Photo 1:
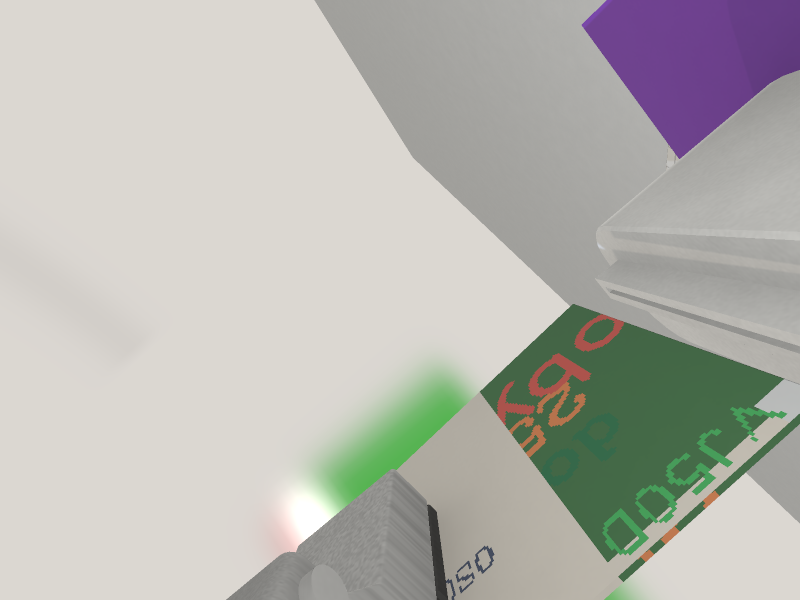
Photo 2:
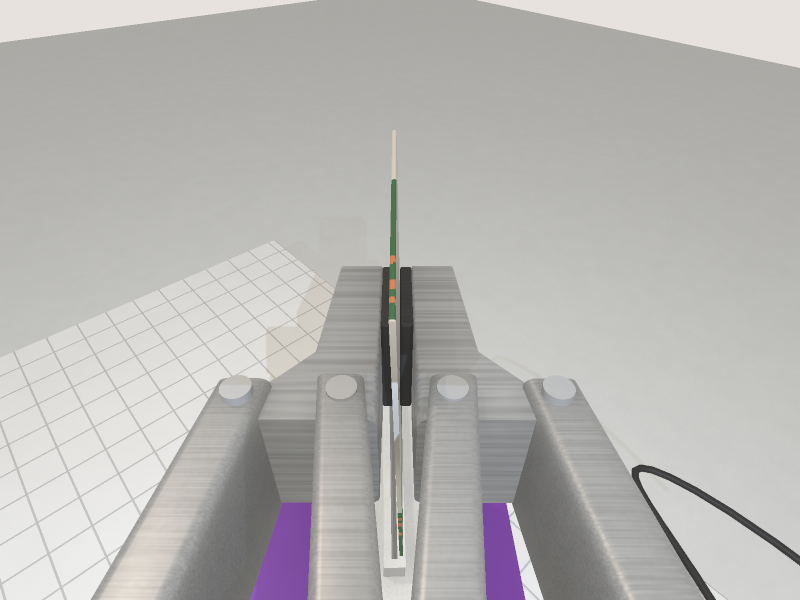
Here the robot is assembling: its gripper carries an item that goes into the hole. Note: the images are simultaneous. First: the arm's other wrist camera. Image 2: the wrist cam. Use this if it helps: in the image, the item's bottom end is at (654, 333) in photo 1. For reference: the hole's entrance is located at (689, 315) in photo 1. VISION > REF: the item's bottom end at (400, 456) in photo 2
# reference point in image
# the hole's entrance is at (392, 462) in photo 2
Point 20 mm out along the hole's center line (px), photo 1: (587, 397)
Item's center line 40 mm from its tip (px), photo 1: (463, 510)
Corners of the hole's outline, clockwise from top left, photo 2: (389, 391), (393, 391), (397, 555), (391, 555)
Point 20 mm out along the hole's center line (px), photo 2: (394, 423)
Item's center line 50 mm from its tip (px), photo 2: (397, 343)
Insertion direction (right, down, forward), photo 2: [-0.03, 0.75, 0.66]
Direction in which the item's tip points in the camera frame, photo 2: [0.02, 0.72, 0.70]
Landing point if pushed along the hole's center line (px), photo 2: (400, 467)
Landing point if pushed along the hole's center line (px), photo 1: (687, 307)
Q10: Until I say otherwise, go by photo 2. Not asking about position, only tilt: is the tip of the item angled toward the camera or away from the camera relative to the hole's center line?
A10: Away
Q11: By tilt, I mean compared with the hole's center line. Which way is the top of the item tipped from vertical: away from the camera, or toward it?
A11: toward
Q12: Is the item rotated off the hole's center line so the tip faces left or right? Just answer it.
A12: Right
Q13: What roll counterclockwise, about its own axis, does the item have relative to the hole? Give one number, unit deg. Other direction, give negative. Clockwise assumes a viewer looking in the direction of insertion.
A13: -1.4
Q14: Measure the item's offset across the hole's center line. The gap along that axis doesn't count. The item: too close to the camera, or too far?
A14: Too close
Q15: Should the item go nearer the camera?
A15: No
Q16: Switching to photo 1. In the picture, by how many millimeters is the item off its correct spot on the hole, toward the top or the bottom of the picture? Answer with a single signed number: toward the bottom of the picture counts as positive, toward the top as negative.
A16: -1.1 mm
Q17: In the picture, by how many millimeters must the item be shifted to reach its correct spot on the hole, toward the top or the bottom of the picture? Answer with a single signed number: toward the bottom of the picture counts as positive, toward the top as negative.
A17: +1.1 mm
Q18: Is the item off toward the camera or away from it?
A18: toward
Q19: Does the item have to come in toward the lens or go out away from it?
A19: out
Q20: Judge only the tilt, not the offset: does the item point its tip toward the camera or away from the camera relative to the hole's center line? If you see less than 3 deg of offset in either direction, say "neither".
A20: neither
